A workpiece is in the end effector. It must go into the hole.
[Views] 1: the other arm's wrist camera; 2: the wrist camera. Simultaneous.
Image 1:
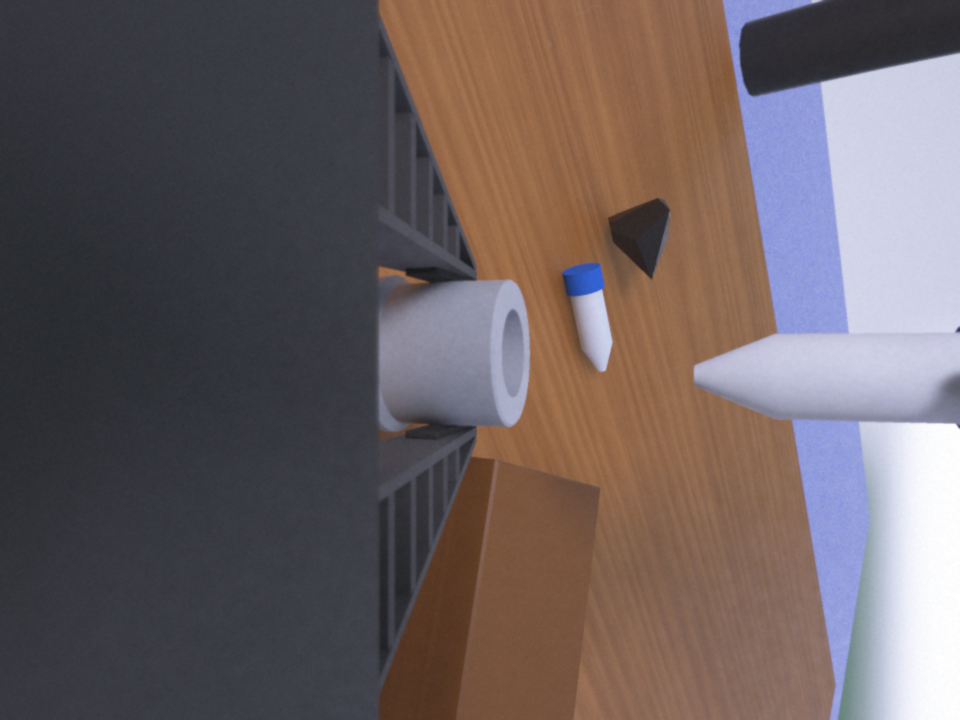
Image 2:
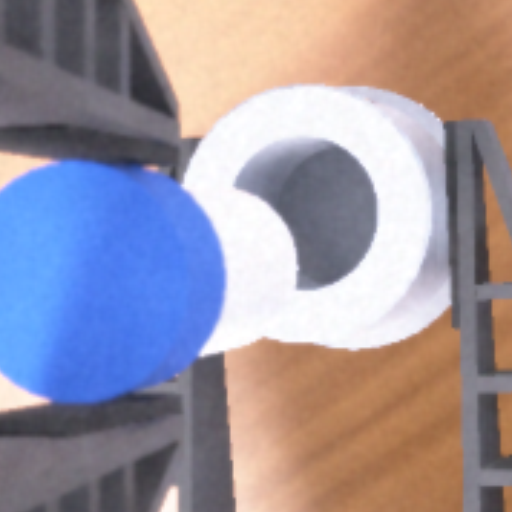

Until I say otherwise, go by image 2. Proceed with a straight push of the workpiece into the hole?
No. Move the workpiece 3.5 mm left and 4.8 mm up in the image. Then slide it straight in.
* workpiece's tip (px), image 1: (694,375)
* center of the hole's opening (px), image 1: (513,353)
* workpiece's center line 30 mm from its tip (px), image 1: (931,378)
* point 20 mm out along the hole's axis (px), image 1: (635,353)
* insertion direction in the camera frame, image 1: [-0.95, 0.00, 0.31]
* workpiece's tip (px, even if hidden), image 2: (257,264)
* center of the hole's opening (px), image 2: (301,213)
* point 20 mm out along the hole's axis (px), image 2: (245,208)
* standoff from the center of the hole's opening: 28.9 mm
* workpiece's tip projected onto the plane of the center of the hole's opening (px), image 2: (337,263)
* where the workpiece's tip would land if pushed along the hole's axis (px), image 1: (505,373)
